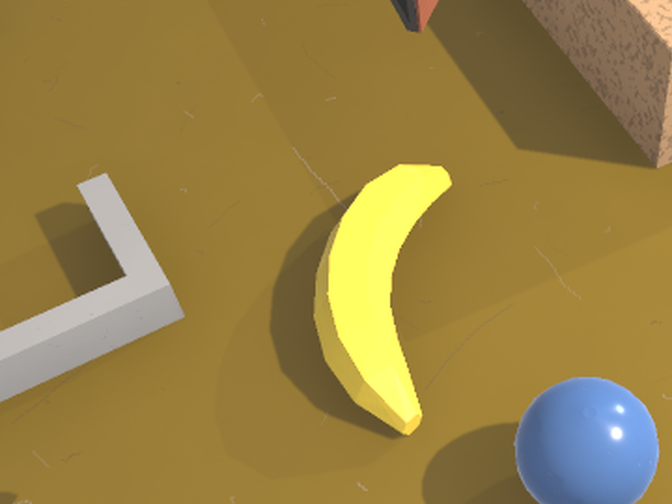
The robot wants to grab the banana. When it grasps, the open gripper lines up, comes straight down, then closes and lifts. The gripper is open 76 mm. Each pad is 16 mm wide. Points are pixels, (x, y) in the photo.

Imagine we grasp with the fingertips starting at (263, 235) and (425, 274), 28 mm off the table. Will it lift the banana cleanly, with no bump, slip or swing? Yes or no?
No
